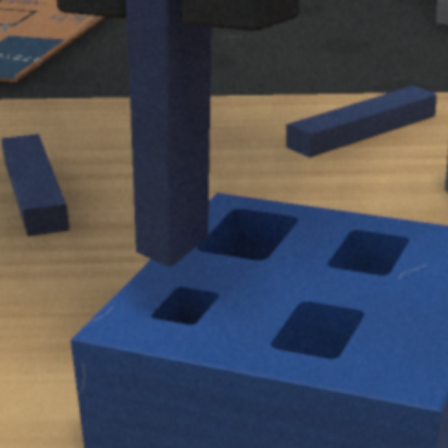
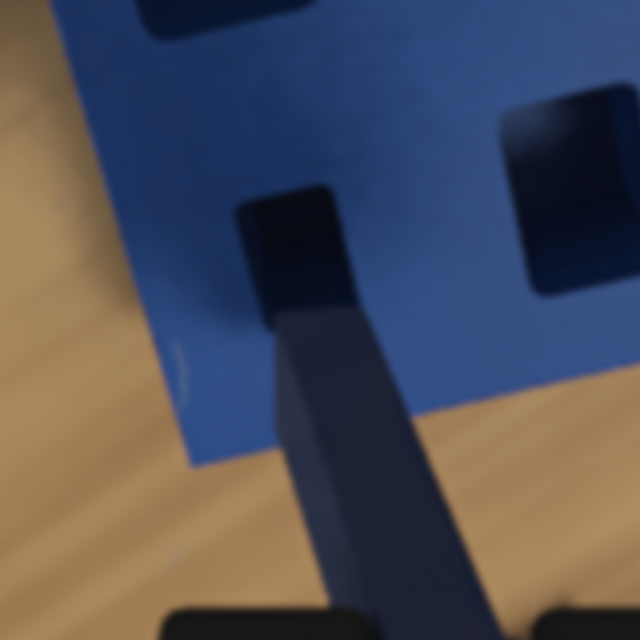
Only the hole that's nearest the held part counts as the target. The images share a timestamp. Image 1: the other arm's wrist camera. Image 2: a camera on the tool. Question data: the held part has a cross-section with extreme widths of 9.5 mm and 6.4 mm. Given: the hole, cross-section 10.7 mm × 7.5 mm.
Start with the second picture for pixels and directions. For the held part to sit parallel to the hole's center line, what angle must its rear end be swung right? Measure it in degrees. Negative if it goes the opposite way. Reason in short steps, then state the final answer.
Tip at (319, 371)
20 mm back along its center line: (379, 534)
If it were straight, that would be at (333, 507)
The difference has a component of 44.2 px right
At about 16.85 px/mm, that's 44.2 / 16.85 = 2.6 mm
Its rear end leans asin(2.6 / 20) = 7° that way, so its tip points left
=> -7

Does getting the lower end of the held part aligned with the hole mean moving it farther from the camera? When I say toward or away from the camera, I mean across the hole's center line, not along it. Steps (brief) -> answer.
The second picture: tip at (319, 371), hole at (298, 260)
The first picture: tip at (172, 243), hole at (185, 305)
Let g be the gap along the axis, d the offset away from the second picture's camera, and s the offset to the right in the second picture
s ≈ 0.8 mm
In the second picture it looks 7.7 mm out along the axis: 0.35 g + 0.94 d - 0.01 s = 7.7
In the first picture it looks 8.9 mm out along the axis: 0.88 g - 0.4 d - 0.27 s = 8.9
Solving: g = 12.0 mm, d = 3.7 mm
=> No

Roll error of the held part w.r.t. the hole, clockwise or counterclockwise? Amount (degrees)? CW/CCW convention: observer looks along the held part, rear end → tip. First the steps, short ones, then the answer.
Across its tip, its midline runs from (273, 376) to (365, 367)
Matched to the hole, that would run from (275, 384) to (364, 359)
So it's rolled about 13° clockwise
=> Clockwise, 13°

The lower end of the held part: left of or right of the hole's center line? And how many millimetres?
Right, 0.8 mm

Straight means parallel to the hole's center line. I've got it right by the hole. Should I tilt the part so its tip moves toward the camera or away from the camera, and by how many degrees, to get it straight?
Tip away from the camera, 7°
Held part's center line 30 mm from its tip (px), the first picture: (170, 44)
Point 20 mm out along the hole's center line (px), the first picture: (178, 181)
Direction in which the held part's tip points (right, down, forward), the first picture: [-0.04, 0.70, 0.71]
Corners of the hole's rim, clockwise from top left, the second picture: (230, 204), (331, 180), (364, 314), (266, 337)
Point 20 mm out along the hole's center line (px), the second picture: (307, 369)
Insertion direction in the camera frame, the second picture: [-0.07, -0.45, 0.89]
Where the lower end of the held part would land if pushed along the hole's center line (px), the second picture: (313, 306)
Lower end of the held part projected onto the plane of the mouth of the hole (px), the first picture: (176, 317)

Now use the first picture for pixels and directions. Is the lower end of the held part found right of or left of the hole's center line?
Left

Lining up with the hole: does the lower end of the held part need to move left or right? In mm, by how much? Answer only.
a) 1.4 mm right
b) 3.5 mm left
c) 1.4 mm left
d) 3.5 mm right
a

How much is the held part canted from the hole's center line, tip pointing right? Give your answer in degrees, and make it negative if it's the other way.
-2
